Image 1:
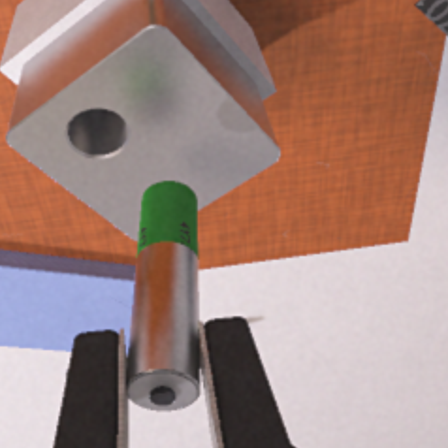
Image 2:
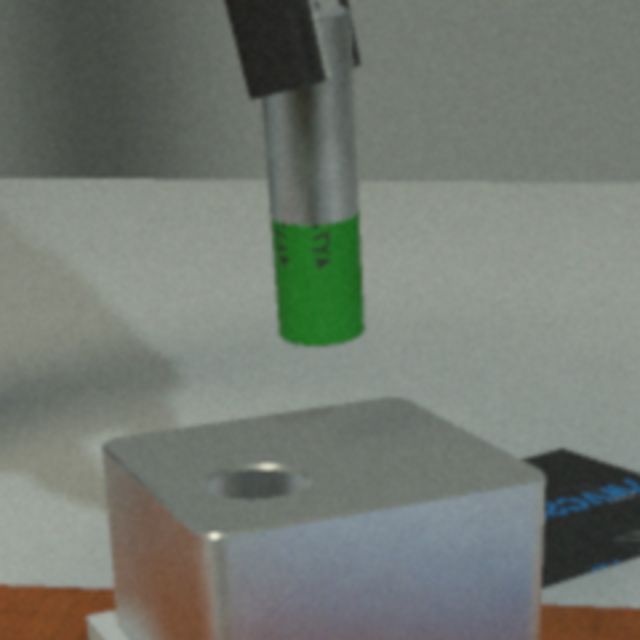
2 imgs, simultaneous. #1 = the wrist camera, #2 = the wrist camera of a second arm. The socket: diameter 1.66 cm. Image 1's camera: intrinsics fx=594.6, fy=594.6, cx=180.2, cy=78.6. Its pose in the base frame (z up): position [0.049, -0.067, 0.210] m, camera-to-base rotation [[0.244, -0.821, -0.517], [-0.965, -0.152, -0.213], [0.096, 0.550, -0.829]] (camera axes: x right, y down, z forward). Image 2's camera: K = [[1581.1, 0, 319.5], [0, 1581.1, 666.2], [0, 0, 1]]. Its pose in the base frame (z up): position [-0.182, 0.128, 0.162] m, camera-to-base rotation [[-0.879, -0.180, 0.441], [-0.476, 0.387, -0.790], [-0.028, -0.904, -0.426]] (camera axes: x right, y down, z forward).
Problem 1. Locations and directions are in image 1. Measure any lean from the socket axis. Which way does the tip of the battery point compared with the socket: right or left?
Right

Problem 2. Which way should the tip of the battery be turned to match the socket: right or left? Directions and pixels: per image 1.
Left

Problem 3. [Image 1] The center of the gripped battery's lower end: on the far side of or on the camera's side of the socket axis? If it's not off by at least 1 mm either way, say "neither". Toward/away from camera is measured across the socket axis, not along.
Far side
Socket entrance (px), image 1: [98, 134]
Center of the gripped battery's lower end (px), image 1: [169, 200]
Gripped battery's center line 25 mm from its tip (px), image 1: [166, 281]
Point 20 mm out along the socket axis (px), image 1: [96, 184]
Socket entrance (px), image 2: [256, 481]
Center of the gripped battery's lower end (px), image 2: [322, 333]
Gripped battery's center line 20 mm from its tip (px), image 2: [314, 212]
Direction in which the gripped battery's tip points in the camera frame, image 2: [0.06, 0.86, 0.51]
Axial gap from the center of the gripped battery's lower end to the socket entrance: 20 mm
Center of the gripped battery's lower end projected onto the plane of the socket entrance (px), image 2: [325, 449]
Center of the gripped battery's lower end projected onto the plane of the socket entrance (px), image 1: [163, 149]

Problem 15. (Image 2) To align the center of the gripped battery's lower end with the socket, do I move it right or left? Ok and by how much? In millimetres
12 mm left

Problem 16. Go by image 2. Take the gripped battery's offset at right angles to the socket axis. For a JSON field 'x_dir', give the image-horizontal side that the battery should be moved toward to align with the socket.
left
